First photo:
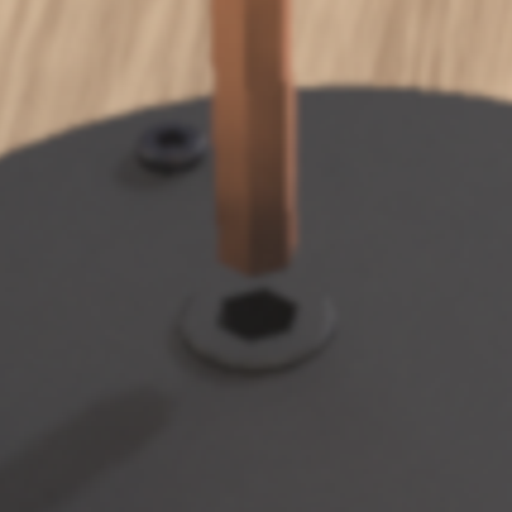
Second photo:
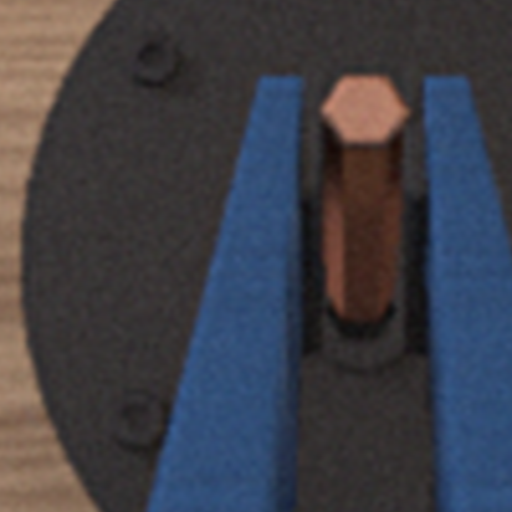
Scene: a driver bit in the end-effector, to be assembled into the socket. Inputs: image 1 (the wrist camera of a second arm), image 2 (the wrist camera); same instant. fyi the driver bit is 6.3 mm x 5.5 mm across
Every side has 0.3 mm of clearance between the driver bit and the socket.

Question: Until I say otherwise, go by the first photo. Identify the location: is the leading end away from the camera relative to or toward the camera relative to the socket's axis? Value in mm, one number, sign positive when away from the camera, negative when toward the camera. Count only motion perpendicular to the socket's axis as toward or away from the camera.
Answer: 0.0
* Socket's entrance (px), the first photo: [257, 314]
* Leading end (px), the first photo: [257, 256]
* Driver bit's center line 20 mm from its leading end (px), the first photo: [251, 39]
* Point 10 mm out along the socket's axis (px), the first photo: [254, 210]
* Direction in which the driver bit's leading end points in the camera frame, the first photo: [-0.02, 0.85, 0.53]
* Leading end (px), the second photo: [360, 292]
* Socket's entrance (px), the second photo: [360, 309]
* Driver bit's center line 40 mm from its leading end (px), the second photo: [364, 142]
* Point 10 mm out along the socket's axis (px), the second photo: [361, 279]
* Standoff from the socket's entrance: 5.6 mm
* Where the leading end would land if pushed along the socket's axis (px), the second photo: [360, 308]
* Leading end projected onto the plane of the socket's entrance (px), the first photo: [258, 314]
